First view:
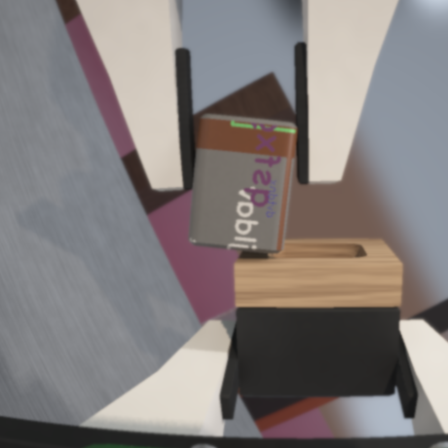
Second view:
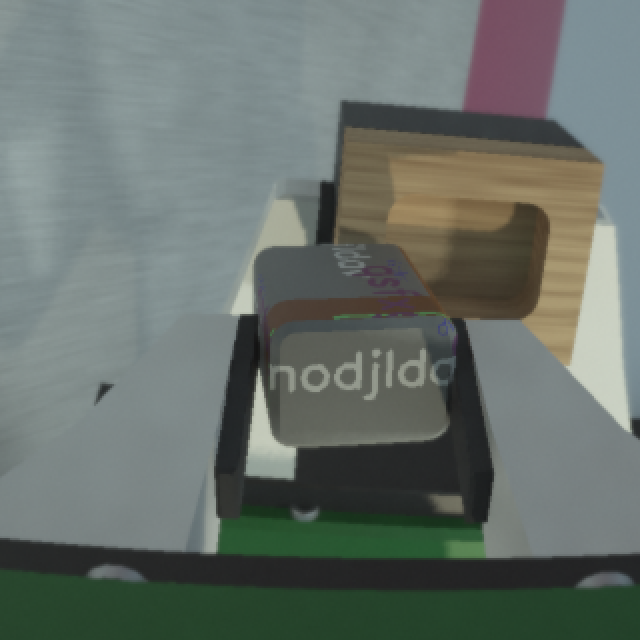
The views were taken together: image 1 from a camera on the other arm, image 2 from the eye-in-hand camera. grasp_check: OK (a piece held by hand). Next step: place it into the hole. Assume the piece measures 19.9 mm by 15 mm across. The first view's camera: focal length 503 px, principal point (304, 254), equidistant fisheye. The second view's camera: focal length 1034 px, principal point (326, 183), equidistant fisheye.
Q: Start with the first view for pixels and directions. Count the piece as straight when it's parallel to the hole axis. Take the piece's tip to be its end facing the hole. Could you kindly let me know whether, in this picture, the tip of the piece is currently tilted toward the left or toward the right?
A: The tip is tilted toward the left.
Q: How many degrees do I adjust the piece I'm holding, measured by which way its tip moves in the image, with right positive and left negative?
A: 6.9°
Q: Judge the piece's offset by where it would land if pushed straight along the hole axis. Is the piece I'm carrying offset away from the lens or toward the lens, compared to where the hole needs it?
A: It's offset toward the lens.
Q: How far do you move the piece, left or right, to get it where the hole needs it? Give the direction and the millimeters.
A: 17.8 mm right
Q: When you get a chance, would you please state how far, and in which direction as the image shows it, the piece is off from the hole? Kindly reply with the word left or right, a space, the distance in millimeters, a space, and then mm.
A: left 17.8 mm
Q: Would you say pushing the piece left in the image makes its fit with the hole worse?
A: Yes
